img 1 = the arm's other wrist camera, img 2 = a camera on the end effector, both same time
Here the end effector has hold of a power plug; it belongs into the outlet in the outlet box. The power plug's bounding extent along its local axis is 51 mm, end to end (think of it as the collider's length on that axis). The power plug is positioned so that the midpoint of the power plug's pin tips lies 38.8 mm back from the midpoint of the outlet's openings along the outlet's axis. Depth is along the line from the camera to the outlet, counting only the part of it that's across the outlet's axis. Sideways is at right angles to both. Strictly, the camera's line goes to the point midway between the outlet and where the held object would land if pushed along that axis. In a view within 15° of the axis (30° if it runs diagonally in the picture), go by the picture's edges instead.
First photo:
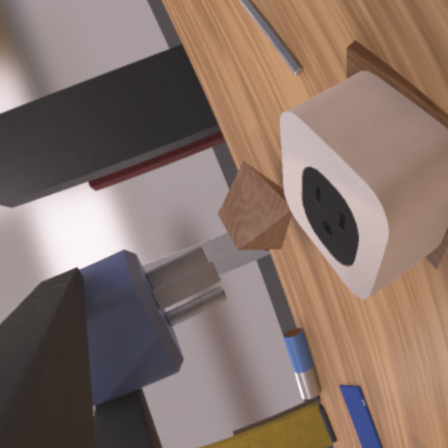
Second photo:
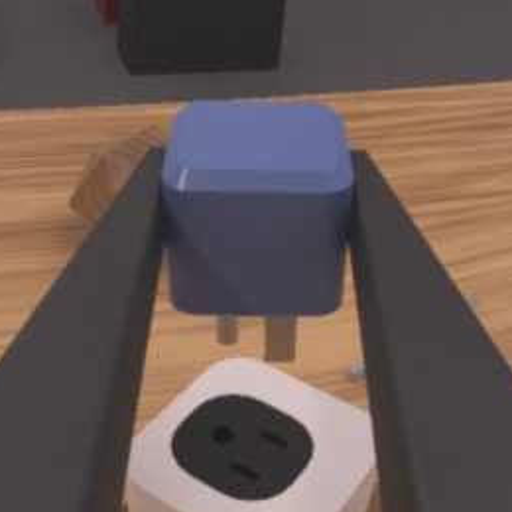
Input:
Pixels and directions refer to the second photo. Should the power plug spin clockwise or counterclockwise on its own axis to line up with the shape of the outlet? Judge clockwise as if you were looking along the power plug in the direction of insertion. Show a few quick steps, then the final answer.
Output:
Across its leading end, its midline runs from [216, 339] to [293, 341]
Matched to the outlet, that would run from [223, 326] to [287, 355]
So it's rolled about 33° counterclockwise
Final answer: Clockwise
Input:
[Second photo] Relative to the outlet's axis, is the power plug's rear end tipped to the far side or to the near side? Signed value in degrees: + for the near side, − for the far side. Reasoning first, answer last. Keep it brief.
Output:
Leading end at [254, 340]
50 mm back along its center line: [258, 139]
If it were straight, that would be at [269, 144]
The difference has a component of 3.8 px to the far side
At about 2.83 px/mm, that's 3.8 / 2.83 = 1.3 mm
Its rear end leans asin(1.3 / 50) = 1° that way, so its leading end points to the near side
Final answer: -1
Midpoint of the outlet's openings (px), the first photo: [327, 217]
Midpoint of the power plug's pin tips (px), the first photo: [217, 276]
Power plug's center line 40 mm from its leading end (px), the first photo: [91, 334]
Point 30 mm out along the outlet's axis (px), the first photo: [243, 264]
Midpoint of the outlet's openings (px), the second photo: [242, 444]
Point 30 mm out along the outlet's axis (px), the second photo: [248, 364]
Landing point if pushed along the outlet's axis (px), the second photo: [246, 448]
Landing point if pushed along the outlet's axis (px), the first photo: [328, 215]
